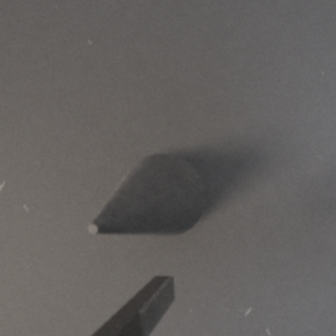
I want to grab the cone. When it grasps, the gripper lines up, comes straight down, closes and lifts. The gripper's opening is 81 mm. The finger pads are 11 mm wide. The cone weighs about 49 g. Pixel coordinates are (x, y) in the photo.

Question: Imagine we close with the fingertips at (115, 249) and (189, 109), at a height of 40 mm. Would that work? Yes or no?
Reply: Yes
